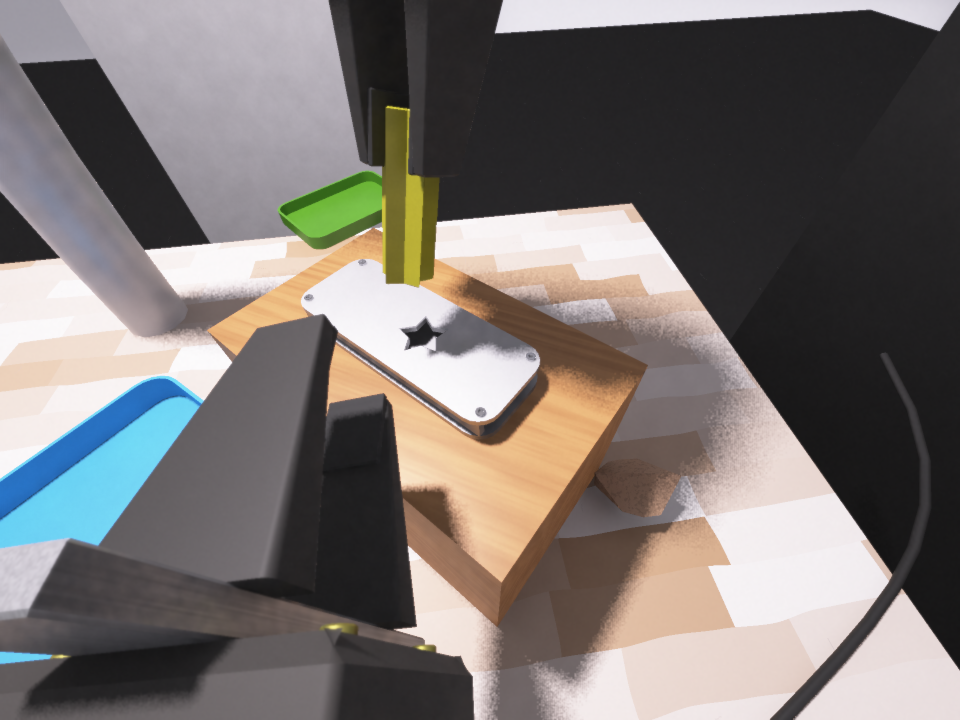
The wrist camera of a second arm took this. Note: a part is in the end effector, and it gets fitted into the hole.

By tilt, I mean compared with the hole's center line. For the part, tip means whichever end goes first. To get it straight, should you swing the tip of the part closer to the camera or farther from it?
farther

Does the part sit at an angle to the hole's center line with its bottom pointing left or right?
left

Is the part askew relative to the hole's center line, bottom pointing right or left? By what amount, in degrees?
12° left

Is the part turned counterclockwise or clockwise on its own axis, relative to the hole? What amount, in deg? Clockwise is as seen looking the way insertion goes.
0°

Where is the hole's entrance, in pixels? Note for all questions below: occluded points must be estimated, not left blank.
[422, 334]

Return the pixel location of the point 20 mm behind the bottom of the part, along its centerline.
[407, 224]

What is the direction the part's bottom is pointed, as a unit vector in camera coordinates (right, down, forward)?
[-0.11, 0.86, 0.49]

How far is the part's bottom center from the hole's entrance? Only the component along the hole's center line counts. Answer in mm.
31.2 mm

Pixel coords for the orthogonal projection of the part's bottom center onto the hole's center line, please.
[412, 278]
